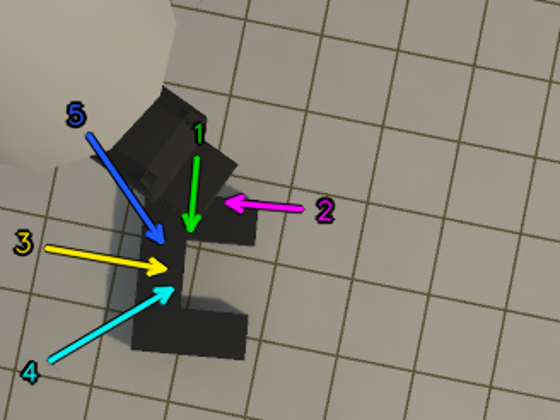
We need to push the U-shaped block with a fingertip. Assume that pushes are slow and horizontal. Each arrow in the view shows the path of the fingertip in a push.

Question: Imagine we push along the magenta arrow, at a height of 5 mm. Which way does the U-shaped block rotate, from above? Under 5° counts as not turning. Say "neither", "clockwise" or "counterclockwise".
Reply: counterclockwise
